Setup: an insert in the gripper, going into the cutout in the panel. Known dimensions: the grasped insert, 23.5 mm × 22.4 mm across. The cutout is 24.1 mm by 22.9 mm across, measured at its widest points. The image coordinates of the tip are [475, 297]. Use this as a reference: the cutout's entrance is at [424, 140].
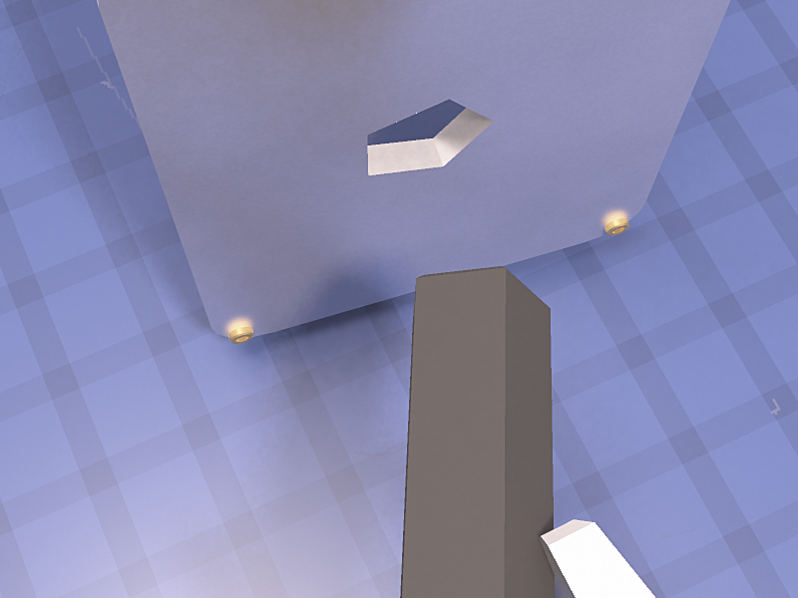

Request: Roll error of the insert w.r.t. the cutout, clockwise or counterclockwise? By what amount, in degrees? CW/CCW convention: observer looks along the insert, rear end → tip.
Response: 2 degrees clockwise
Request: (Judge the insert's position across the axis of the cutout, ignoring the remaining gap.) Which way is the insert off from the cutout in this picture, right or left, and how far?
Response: Left, 1.0 mm
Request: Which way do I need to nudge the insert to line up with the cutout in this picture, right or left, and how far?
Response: Right, 1.0 mm
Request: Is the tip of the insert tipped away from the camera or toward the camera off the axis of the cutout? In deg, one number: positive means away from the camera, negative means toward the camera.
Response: 13
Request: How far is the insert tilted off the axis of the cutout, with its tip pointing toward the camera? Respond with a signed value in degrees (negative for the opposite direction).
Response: -13
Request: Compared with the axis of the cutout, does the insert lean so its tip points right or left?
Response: Right
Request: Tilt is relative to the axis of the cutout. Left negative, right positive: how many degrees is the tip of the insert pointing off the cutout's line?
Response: 18°
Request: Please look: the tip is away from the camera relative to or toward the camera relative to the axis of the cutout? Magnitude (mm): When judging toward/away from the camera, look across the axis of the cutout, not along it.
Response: 0.4 mm toward
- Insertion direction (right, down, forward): [-0.30, -0.89, 0.35]
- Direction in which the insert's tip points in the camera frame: [0.05, -0.86, 0.51]
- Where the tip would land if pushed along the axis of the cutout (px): [418, 141]
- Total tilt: 22 degrees
